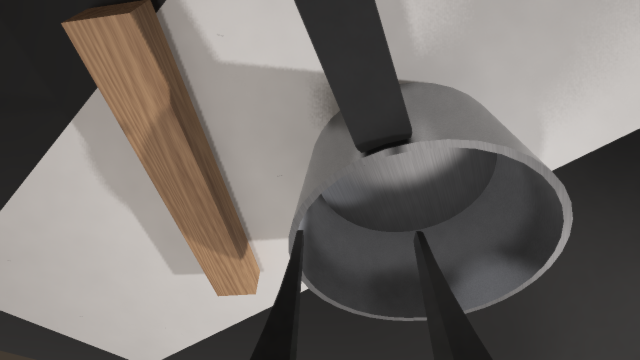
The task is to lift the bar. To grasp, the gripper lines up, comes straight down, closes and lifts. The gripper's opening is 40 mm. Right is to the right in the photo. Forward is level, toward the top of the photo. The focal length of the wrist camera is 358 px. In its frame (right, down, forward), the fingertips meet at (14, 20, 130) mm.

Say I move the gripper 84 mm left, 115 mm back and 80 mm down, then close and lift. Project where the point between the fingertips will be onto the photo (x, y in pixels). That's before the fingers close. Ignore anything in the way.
(228, 252)

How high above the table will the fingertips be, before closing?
7 mm

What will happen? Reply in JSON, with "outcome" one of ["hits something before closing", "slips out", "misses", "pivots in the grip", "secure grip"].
{"outcome": "secure grip"}

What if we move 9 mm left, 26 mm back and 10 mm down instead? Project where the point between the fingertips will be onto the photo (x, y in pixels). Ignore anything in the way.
(332, 257)

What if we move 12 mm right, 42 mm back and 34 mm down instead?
(372, 239)

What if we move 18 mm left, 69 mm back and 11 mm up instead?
(310, 350)

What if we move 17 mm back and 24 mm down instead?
(353, 219)

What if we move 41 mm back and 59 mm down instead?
(348, 203)
